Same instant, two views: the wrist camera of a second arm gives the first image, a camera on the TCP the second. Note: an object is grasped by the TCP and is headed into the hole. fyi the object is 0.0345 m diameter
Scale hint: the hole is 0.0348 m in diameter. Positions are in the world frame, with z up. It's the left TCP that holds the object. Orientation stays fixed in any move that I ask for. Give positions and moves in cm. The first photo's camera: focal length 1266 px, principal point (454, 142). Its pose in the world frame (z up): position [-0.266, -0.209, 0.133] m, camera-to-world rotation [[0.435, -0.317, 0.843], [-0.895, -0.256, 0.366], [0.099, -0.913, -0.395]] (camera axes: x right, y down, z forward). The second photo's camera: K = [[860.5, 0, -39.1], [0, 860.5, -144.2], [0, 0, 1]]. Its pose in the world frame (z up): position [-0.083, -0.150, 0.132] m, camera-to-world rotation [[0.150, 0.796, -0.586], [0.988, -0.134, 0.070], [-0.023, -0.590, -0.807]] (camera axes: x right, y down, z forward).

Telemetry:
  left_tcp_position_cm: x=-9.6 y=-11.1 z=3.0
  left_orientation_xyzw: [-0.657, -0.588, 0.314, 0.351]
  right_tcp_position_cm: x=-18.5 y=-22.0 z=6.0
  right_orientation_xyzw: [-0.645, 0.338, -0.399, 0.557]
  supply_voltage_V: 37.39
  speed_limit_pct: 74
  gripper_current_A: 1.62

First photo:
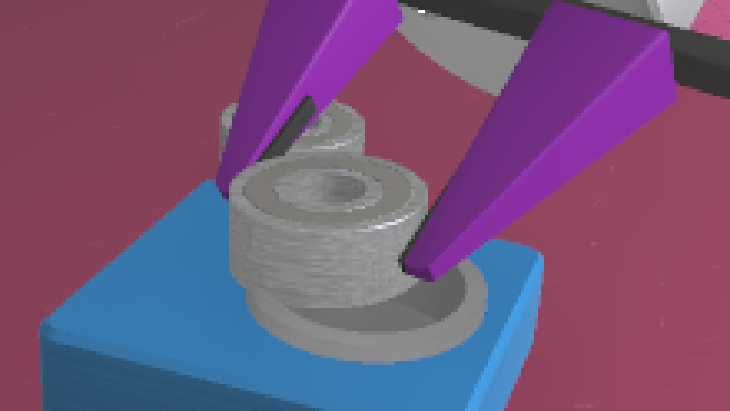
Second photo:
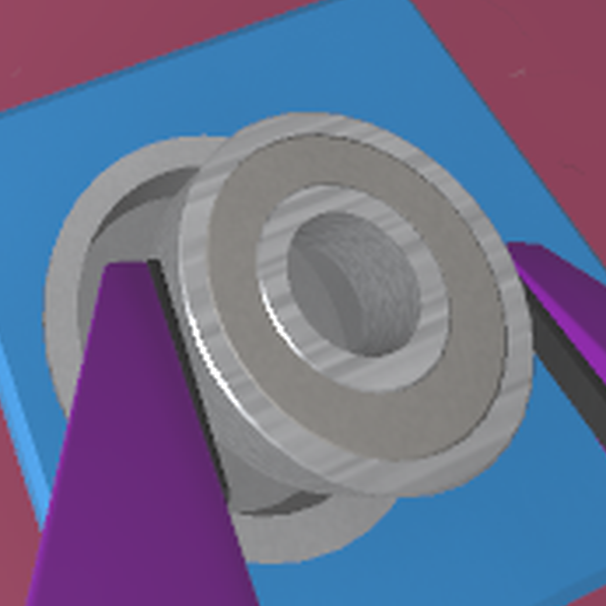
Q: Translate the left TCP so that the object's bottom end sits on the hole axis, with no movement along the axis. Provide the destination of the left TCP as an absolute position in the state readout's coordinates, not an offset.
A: x=-9.6 y=-11.9 z=3.0

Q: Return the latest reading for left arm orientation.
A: [-0.657, -0.588, 0.314, 0.351]
